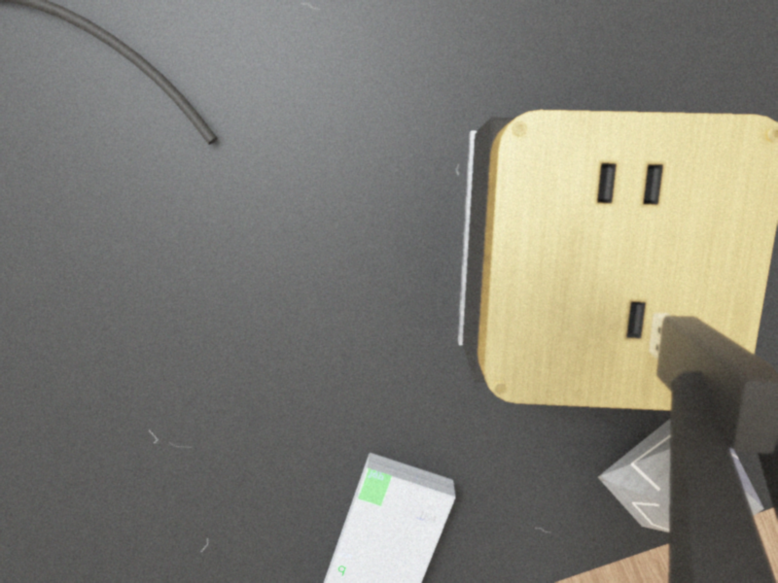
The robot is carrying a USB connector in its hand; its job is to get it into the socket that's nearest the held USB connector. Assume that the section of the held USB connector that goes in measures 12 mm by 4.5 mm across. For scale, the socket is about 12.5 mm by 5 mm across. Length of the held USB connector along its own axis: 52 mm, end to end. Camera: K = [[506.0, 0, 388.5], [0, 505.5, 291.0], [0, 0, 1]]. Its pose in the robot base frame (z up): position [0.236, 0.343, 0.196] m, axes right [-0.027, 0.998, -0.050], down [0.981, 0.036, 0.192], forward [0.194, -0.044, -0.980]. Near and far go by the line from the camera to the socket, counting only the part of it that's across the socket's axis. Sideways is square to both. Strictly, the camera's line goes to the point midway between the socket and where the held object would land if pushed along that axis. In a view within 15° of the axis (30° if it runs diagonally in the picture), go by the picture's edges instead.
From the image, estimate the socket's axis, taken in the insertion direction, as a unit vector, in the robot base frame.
[0.00, 0.00, -1.00]
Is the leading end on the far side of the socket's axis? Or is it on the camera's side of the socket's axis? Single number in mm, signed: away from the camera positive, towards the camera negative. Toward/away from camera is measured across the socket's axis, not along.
0.1
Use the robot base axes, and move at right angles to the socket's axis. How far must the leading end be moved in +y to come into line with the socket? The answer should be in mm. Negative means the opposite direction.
-0.1
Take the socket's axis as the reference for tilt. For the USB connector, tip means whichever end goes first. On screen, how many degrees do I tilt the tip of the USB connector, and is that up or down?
5°, down
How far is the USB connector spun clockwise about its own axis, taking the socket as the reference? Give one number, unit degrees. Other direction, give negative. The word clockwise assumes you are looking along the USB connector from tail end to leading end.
-2
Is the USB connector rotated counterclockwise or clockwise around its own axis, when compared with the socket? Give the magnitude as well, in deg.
Counterclockwise, 2°
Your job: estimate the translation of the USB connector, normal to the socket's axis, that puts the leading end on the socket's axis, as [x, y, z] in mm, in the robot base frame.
[0.1, -0.1, 0.0]
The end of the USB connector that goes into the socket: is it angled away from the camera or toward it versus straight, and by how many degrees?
Away from the camera, 2°
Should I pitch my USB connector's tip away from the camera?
No.
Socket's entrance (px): x=636, y=320
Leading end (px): x=658, y=332
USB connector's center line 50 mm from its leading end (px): x=754, y=413
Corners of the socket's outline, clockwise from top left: x=630, y=301, x=646, y=301, x=641, y=339, x=625, y=338
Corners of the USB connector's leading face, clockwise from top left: x=653, y=313, x=669, y=313, x=664, y=352, x=648, y=351
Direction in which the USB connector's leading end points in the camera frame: [0.13, -0.24, 0.96]
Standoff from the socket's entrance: 15.4 mm
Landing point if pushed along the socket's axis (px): x=636, y=319
